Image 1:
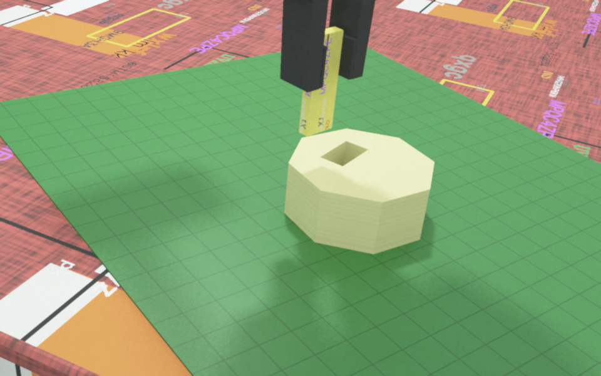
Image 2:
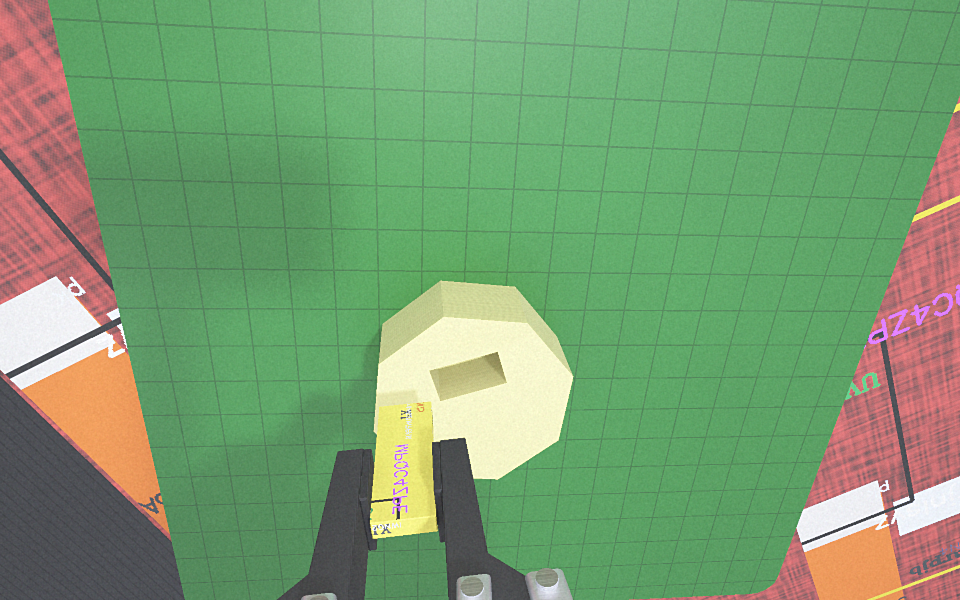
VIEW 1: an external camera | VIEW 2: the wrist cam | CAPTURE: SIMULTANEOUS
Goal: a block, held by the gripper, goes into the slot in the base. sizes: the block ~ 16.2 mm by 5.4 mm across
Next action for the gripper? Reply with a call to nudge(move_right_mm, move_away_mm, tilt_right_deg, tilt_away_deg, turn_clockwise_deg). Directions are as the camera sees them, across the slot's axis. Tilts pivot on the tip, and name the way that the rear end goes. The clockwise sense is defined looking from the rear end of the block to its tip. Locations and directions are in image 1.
nudge(15.2, 14.5, 0, 0, -12)
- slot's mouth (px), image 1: (344,153)
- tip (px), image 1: (315,130)
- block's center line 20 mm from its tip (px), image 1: (319,90)
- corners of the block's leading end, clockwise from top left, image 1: (298,132), (323,124), (331,128), (306,137)
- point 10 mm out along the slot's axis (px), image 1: (346,135)
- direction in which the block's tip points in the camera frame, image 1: [-0.09, 0.86, 0.51]
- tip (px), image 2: (406,410)
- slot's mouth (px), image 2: (468,376)
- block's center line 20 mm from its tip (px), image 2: (405,452)
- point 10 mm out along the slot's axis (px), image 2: (470,393)
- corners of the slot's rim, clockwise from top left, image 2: (429,370), (497,351), (507,382), (440,401)
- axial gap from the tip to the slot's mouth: 17.6 mm
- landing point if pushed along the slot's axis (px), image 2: (406,379)
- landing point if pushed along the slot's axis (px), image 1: (311,163)
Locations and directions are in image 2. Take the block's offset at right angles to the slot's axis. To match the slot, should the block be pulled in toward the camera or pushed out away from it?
Pushed out
